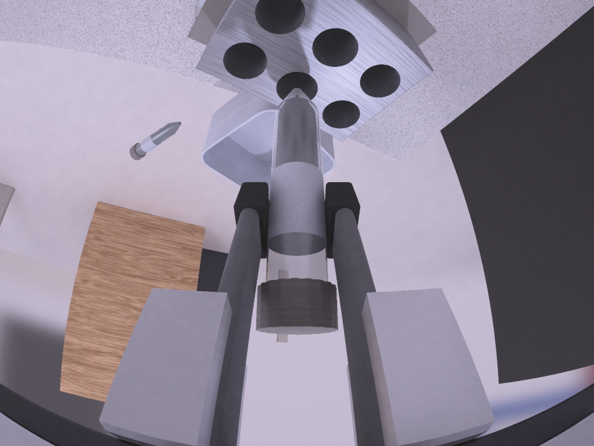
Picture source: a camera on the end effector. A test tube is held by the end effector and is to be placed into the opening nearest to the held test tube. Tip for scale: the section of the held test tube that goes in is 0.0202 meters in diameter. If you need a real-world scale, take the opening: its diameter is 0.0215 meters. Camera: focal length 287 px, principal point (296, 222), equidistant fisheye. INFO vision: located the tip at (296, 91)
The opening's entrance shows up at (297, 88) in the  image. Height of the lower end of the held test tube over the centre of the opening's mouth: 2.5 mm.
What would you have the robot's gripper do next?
It's lined up and straight, so slide it straight in.

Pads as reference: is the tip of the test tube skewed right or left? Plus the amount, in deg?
0 degrees

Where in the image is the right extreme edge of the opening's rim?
(317, 89)

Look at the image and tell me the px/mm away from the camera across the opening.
1.5

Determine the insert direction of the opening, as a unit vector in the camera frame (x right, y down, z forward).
[0.00, -0.89, 0.46]

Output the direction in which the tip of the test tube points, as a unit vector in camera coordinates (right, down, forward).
[0.00, -0.89, 0.46]

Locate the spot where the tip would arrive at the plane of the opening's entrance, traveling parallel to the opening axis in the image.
(297, 88)

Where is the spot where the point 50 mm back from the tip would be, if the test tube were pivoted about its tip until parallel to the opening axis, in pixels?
(296, 166)
